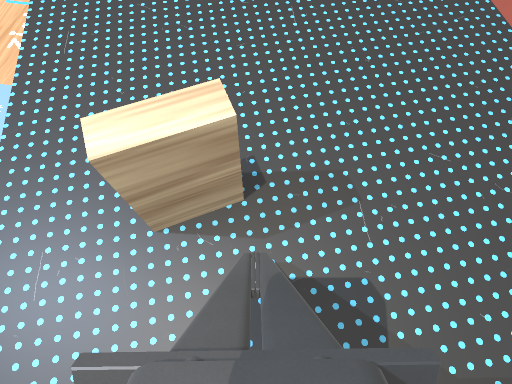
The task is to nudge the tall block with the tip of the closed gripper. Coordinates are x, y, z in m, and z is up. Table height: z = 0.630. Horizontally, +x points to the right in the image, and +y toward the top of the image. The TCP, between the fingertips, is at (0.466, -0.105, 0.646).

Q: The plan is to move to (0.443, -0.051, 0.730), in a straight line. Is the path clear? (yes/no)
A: no
